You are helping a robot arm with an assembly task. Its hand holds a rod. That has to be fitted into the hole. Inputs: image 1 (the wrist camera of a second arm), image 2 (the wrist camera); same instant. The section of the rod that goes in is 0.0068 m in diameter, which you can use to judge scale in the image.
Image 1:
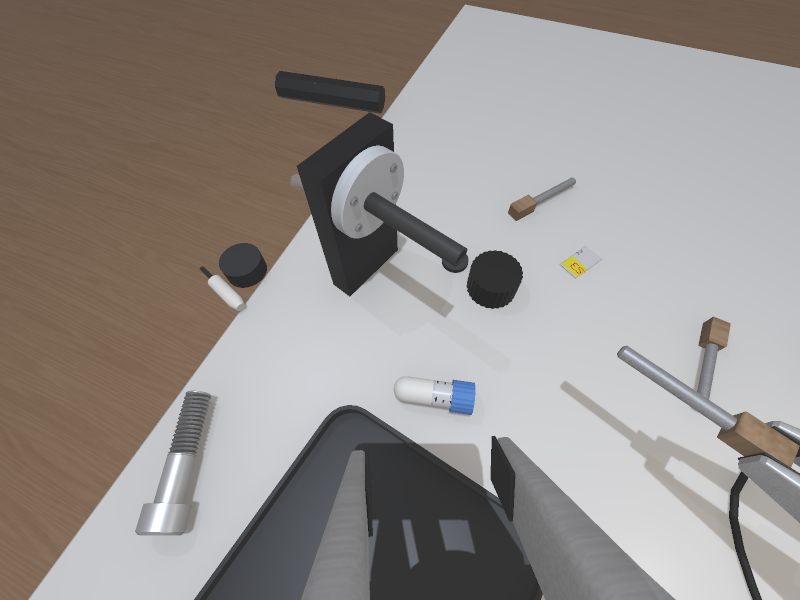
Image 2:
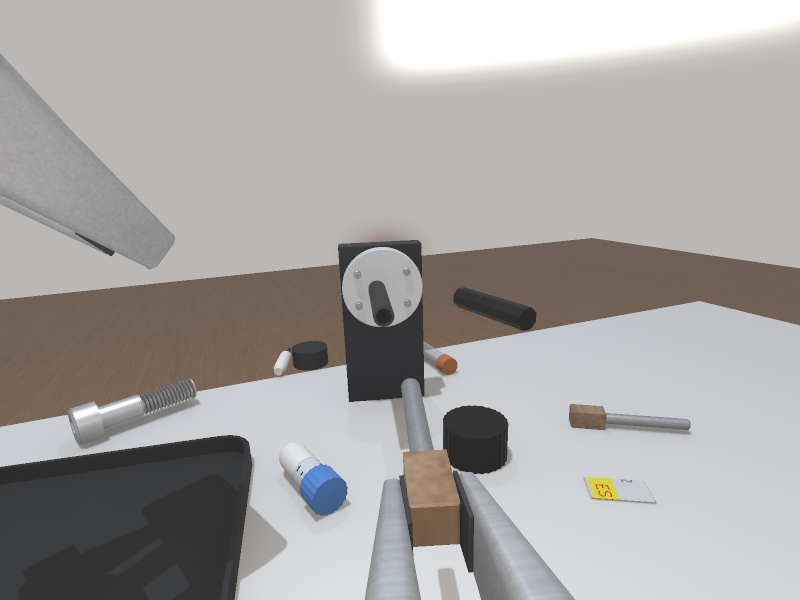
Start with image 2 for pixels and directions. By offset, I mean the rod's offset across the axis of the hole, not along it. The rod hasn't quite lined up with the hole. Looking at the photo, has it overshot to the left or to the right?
It has overshot to the right.
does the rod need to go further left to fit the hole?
yes
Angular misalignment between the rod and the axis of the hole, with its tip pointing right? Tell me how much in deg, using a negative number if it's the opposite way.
3
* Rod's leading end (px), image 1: x=620, y=350
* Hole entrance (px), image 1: x=460, y=257
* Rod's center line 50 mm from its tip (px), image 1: x=730, y=424
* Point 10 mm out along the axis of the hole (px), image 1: x=476, y=267
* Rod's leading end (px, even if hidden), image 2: x=410, y=385
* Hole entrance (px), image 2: x=383, y=316
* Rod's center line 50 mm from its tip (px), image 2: x=424, y=468
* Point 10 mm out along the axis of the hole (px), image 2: x=385, y=322
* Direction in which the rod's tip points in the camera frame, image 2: [-0.04, -0.27, 0.96]
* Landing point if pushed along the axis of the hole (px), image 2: x=389, y=316
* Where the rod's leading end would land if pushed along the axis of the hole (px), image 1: x=464, y=253
